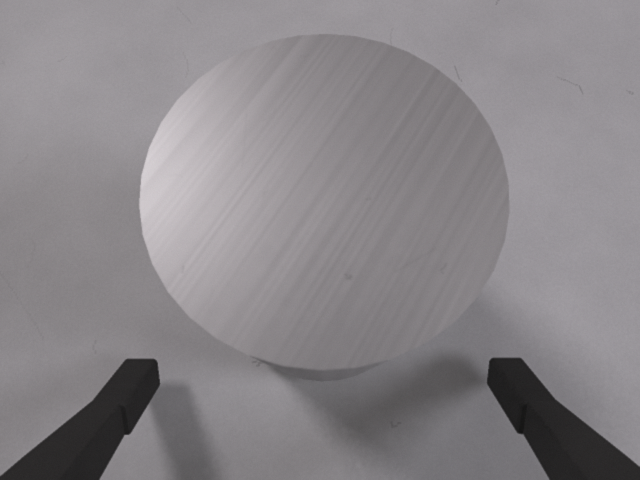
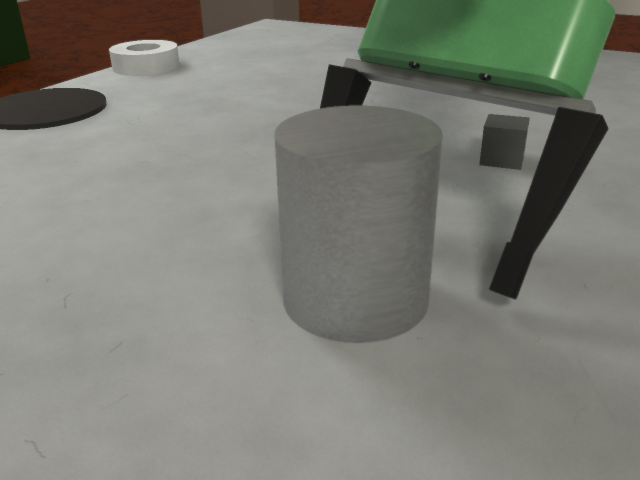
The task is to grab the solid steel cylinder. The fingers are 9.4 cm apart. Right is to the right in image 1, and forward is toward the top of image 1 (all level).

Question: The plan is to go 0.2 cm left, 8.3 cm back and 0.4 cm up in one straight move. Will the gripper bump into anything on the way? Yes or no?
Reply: No
